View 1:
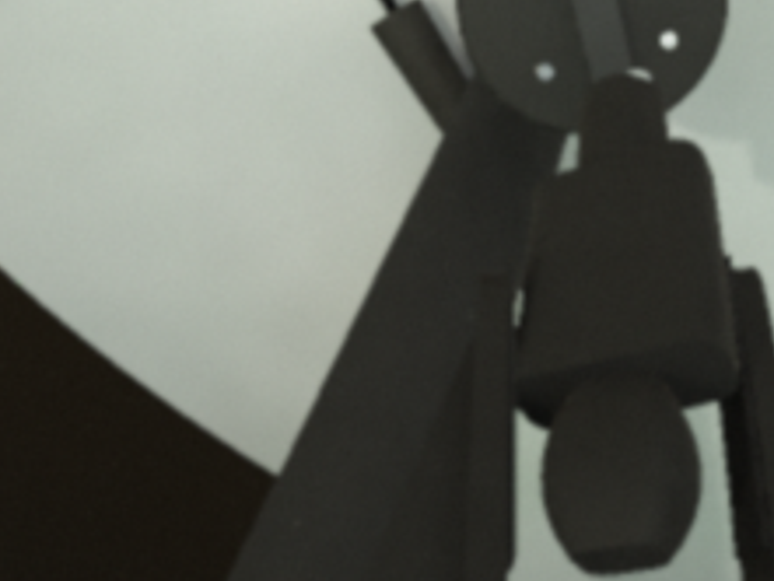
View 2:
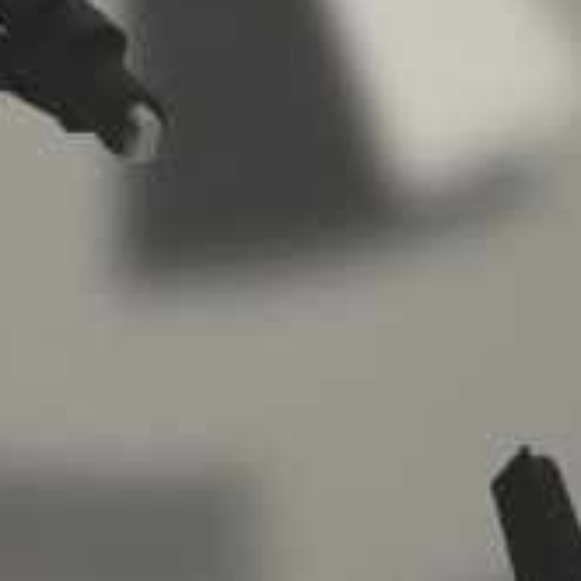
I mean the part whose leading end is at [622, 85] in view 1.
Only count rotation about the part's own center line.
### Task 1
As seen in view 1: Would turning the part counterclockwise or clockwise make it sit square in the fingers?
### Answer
Clockwise
